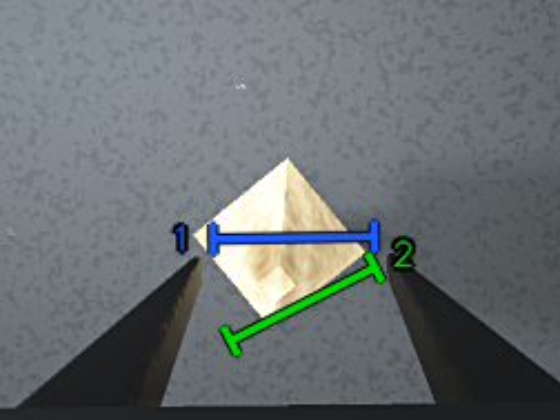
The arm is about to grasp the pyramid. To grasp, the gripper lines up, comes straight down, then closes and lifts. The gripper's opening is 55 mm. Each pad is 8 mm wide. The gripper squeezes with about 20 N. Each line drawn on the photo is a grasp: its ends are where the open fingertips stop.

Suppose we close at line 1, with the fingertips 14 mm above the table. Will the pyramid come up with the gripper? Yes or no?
No
